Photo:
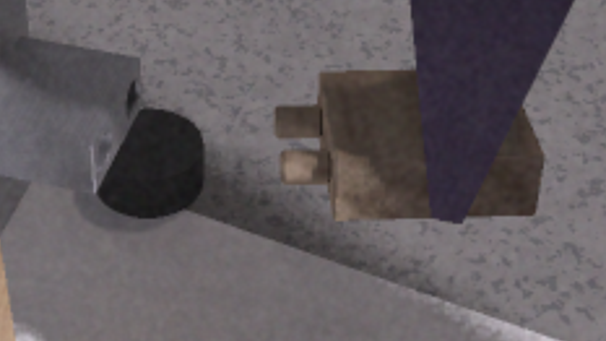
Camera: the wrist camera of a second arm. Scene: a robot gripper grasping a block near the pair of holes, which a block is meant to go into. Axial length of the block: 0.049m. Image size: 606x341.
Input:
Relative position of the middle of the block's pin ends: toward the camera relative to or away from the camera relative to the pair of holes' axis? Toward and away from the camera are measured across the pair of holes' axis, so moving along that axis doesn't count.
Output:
Away
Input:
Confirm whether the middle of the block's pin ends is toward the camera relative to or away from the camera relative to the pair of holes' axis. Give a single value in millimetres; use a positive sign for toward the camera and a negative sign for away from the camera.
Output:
-5.1
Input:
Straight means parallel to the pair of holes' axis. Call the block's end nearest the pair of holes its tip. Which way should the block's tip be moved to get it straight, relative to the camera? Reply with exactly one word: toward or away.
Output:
away
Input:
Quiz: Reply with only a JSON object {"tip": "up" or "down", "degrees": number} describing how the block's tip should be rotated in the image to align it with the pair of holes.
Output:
{"tip": "up", "degrees": 12}
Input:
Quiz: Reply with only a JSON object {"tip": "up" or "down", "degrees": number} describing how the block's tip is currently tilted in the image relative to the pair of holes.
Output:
{"tip": "down", "degrees": 12}
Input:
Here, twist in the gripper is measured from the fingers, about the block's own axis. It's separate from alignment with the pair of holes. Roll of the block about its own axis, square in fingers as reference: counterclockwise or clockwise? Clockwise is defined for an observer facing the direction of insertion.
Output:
Clockwise
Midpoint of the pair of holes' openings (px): x=119, y=124
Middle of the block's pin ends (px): x=277, y=144
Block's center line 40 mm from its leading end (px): x=475, y=139
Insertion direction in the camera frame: [-0.97, -0.19, 0.15]
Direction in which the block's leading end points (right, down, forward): [-1.00, 0.03, -0.06]
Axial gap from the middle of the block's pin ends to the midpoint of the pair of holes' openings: 31.5 mm
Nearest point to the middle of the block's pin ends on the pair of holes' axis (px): x=271, y=153
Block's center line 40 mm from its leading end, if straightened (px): x=476, y=182
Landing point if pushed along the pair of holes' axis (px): x=127, y=116
